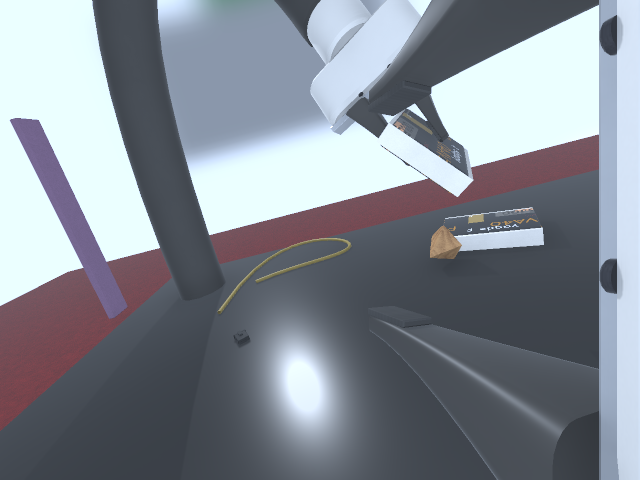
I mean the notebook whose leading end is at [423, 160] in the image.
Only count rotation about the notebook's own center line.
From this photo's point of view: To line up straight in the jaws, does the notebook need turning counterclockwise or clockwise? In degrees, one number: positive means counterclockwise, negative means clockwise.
-17
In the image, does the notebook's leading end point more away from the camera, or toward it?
toward
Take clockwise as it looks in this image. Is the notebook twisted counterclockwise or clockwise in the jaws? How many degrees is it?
counterclockwise, 17°
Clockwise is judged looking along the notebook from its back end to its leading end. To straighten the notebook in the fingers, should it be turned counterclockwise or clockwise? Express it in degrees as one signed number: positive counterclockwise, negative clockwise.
17
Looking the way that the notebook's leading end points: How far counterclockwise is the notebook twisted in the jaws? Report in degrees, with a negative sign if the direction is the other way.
-17
